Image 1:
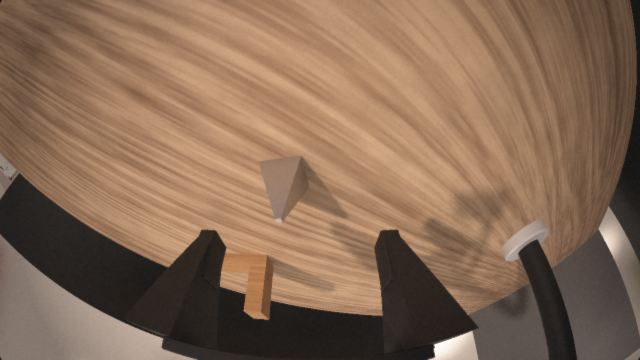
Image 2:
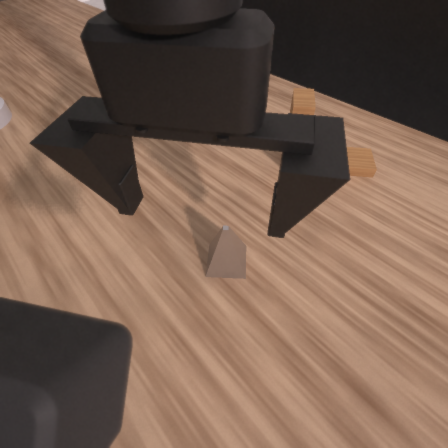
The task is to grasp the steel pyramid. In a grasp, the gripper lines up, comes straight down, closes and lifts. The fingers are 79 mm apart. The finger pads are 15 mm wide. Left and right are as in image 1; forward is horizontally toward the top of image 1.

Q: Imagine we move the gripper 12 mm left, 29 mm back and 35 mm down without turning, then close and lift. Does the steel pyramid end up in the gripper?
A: No
